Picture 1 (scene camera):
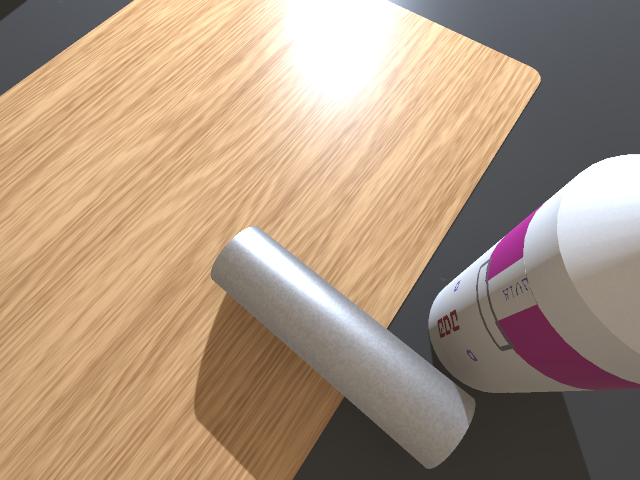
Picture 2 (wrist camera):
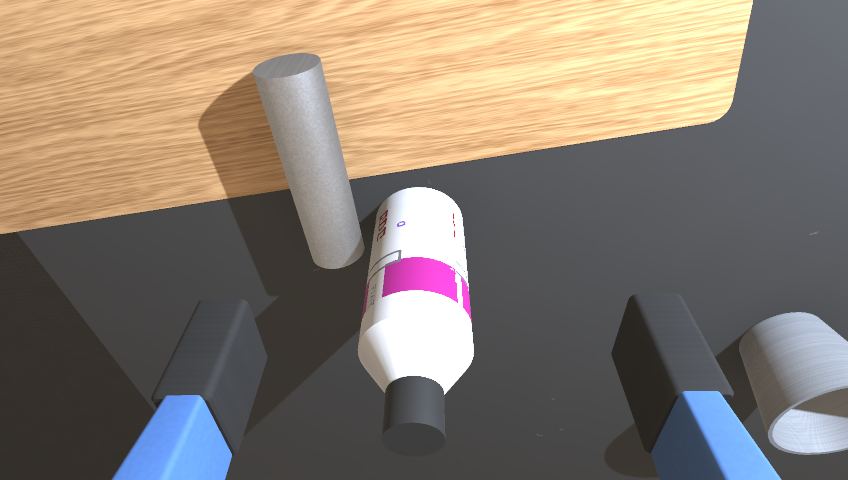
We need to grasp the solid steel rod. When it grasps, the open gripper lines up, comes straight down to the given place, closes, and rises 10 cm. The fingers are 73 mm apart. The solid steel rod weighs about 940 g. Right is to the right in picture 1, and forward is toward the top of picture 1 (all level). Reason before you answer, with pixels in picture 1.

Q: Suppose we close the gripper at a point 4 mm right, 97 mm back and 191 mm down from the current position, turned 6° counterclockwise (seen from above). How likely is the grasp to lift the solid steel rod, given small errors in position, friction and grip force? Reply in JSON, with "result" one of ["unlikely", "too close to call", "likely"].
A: Open fingertips: (282, 388) and (376, 267)
Their height above the table: 16 mm
Way in: clear.
The fingers overlap it by 19 mm from their tips.
Width at the pads: 34 mm
Once gripped, the pads press on it head-on.
Weight: about 940 g
Center of mass: (333, 334), 3 mm horizontally from the middle of where it's gripped
The pads can hold that.
Answer: {"result": "likely"}
